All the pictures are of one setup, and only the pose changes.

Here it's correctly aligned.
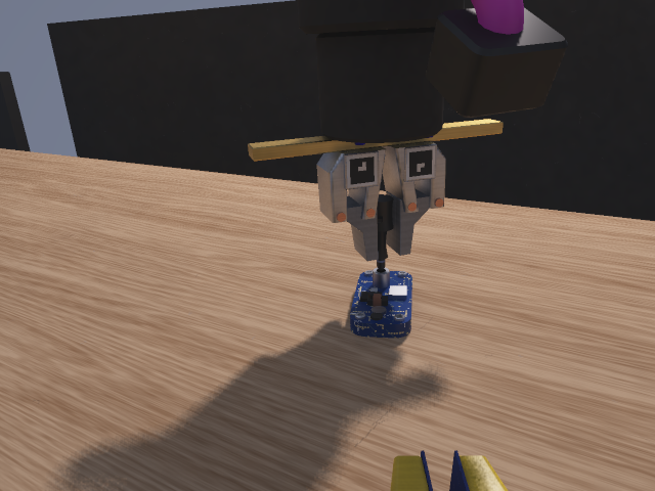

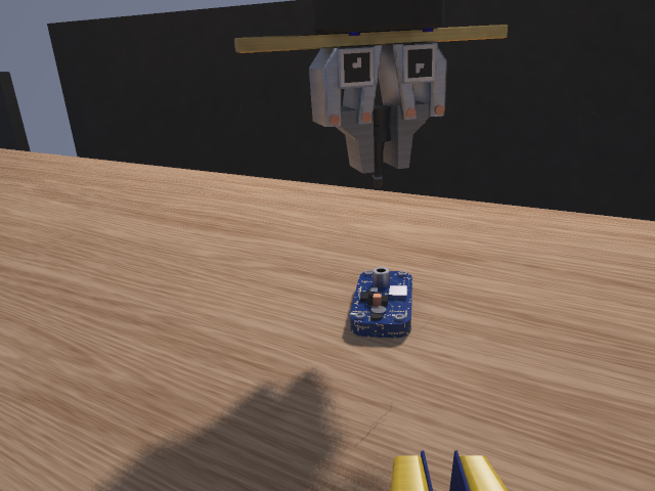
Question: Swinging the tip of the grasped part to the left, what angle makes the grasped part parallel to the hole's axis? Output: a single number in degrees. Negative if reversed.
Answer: 0
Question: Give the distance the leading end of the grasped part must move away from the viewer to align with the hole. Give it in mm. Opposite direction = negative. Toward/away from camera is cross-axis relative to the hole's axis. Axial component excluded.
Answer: 0
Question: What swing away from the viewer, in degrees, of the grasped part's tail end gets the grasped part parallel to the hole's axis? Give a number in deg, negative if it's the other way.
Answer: 0
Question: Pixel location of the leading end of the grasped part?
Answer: (377, 187)
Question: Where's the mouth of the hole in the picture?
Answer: (381, 270)

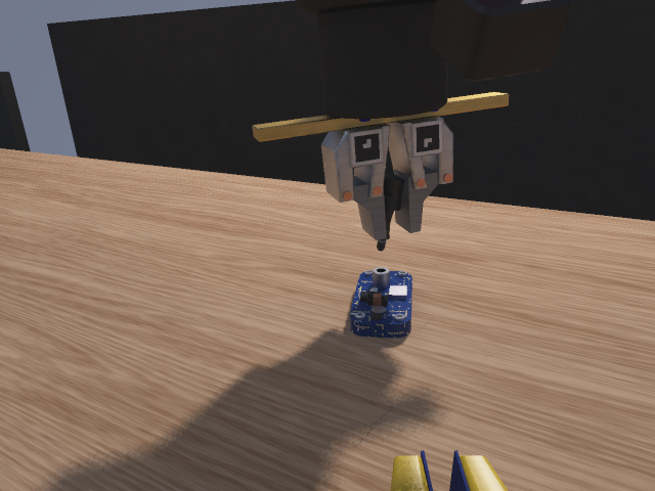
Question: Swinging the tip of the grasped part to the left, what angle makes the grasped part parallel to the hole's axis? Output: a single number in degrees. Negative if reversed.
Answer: -10
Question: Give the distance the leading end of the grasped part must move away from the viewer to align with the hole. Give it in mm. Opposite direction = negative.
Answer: -1
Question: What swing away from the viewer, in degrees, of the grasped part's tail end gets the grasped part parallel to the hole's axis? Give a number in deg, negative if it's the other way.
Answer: -3
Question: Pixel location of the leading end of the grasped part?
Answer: (380, 250)
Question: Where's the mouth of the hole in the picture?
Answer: (381, 270)

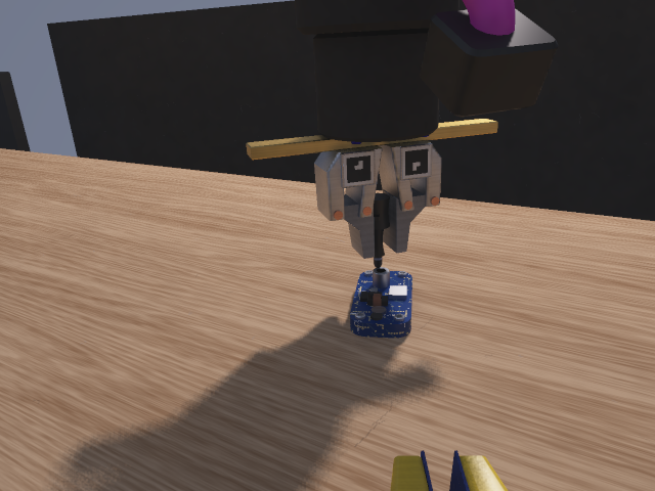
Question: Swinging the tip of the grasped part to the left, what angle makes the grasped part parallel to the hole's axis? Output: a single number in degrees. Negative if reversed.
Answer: 0
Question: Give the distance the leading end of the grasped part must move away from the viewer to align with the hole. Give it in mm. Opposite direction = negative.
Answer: -4
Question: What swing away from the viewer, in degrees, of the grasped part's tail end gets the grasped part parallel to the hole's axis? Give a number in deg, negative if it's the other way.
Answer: 0
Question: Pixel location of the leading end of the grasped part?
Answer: (377, 266)
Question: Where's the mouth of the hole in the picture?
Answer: (381, 270)

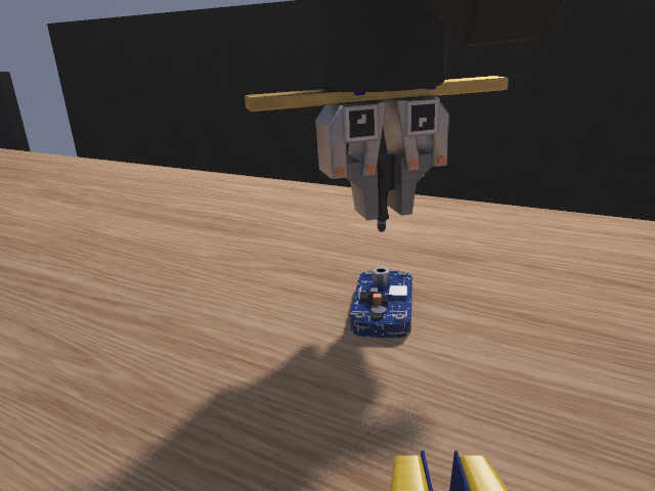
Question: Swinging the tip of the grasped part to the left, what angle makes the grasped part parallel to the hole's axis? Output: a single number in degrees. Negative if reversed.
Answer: -1
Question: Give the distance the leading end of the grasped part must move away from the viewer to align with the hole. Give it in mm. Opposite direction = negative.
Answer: -1
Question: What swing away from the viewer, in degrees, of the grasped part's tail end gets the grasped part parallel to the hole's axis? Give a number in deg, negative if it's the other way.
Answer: 3
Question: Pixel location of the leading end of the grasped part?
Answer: (381, 230)
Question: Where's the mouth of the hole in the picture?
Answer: (381, 270)

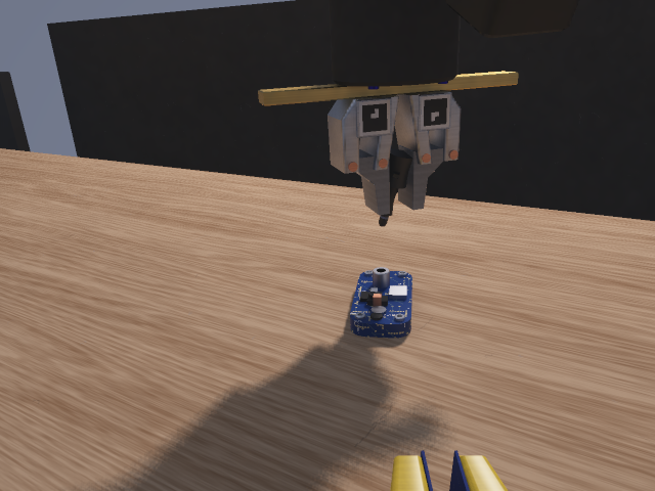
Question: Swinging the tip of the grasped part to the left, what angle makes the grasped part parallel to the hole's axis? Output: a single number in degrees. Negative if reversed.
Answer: -14
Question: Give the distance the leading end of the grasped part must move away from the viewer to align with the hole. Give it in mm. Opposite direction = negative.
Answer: -3
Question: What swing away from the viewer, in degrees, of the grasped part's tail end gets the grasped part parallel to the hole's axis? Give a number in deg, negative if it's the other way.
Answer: 4
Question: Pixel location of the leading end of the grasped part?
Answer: (381, 225)
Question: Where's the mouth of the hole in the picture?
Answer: (381, 270)
